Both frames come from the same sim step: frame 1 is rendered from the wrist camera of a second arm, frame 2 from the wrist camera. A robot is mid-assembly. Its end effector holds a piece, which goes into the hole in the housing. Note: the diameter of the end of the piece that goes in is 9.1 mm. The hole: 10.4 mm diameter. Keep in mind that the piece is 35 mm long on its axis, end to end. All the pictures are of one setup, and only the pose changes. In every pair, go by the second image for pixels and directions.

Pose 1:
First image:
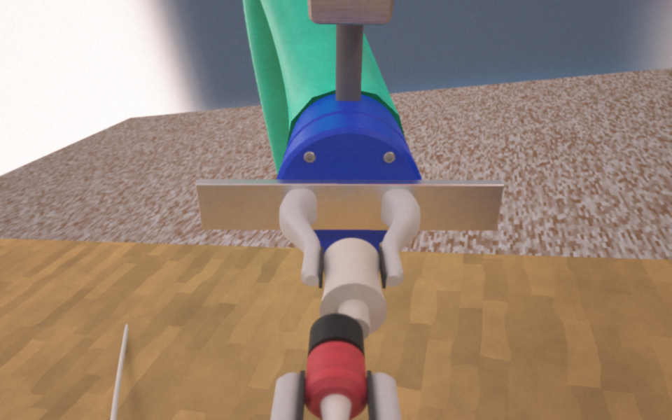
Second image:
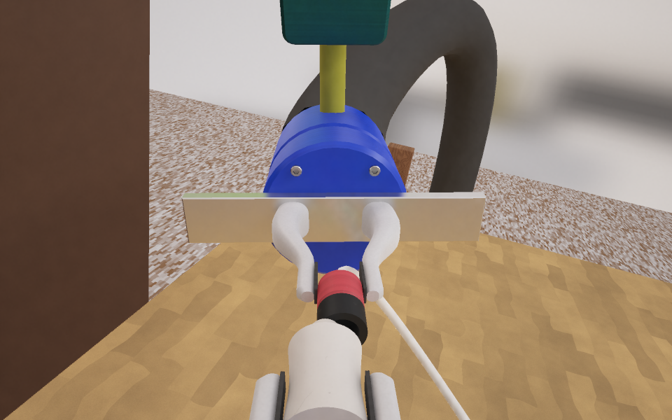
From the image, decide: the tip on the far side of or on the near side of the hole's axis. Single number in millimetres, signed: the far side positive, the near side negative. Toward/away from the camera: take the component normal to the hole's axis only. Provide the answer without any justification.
-1.5
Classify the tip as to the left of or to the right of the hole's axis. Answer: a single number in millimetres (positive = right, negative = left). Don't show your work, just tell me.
-5.0
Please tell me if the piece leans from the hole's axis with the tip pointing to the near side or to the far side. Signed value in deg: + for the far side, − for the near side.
0
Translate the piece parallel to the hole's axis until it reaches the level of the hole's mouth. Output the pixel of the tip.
(325, 330)
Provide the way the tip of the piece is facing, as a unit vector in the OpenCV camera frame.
[-0.02, -0.43, 0.90]

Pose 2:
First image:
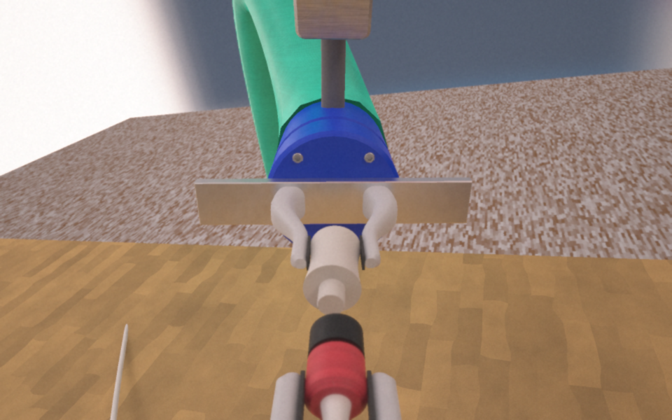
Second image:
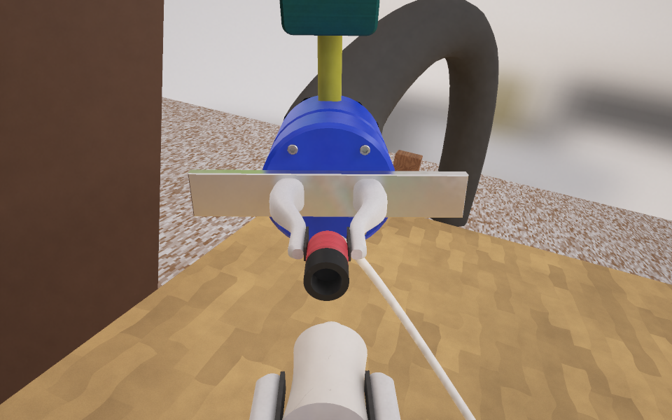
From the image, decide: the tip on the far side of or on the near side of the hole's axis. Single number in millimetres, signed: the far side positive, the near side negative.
+4.9
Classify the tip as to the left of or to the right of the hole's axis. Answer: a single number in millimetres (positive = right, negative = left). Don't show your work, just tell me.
+2.1
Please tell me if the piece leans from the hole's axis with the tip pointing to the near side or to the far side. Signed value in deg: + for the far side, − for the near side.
+2
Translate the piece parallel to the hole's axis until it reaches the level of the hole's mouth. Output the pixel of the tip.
(332, 294)
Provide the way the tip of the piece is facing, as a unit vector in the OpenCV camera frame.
[0.04, -0.38, 0.92]

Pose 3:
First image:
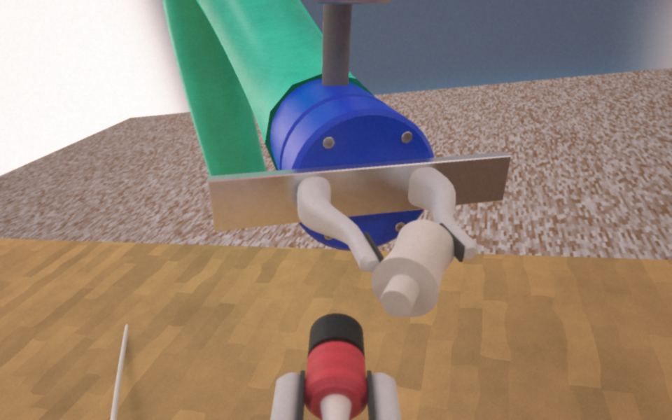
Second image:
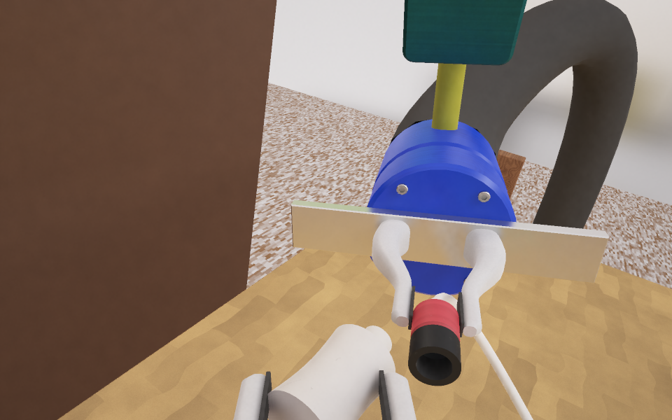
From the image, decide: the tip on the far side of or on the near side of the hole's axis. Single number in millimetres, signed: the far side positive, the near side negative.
-9.1
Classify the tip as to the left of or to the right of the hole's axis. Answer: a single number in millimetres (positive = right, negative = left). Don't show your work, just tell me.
-16.5
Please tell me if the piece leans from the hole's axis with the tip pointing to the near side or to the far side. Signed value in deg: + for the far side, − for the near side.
-1
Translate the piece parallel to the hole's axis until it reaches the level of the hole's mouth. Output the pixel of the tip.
(379, 333)
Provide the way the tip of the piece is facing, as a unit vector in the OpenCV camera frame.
[0.59, -0.36, 0.73]

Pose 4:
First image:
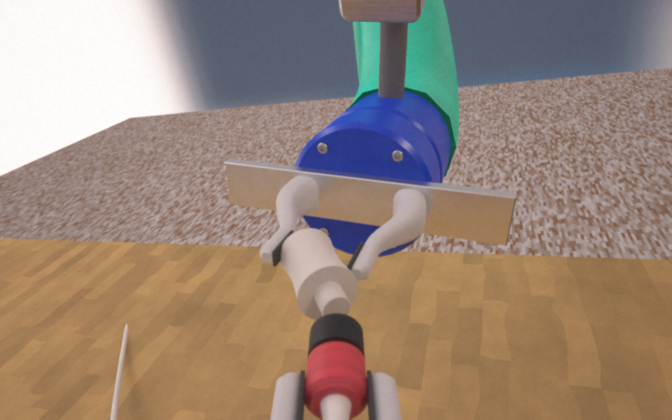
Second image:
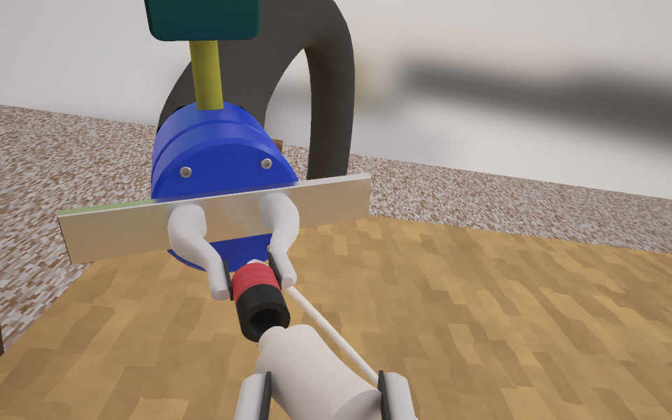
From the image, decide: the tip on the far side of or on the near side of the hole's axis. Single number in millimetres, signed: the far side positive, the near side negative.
-1.4
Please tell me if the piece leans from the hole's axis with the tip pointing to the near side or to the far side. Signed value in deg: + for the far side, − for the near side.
-4
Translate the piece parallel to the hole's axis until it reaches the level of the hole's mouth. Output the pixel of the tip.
(265, 318)
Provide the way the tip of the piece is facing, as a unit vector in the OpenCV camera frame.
[-0.62, -0.36, 0.70]
